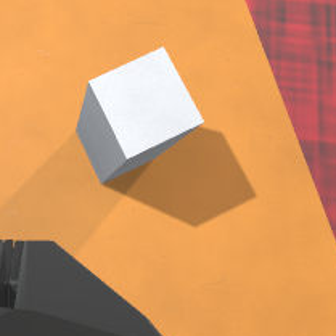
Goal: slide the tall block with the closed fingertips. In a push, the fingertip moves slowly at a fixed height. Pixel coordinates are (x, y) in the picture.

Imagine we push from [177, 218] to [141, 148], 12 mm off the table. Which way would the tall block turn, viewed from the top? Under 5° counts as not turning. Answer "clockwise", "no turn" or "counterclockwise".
counterclockwise
